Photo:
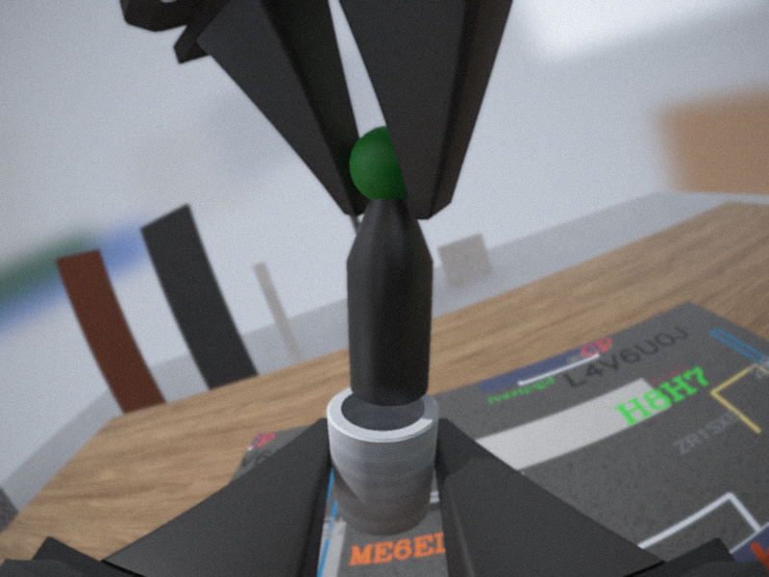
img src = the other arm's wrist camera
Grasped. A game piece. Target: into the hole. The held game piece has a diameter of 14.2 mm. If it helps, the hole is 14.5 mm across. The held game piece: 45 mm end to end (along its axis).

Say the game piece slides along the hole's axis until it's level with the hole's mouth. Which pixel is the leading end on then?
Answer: [389, 393]
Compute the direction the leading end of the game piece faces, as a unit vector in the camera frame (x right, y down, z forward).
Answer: [0.00, 0.97, 0.24]
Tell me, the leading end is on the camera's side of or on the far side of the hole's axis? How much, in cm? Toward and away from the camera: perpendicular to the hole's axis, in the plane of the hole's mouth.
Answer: 0.5 cm to the far side
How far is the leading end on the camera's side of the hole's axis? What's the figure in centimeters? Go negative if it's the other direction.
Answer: -0.5
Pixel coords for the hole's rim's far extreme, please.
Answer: [383, 386]
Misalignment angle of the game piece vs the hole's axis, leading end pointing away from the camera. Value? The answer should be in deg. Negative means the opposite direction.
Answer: 0
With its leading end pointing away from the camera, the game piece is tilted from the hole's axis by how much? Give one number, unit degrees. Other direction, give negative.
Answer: 0
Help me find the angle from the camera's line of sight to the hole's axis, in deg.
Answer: 57
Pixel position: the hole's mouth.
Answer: [382, 406]
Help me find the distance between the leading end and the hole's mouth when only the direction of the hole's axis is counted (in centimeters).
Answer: 0.1
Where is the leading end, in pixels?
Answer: [389, 387]
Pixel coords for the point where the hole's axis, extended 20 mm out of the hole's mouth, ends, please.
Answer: [382, 294]
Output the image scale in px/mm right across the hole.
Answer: 5.8
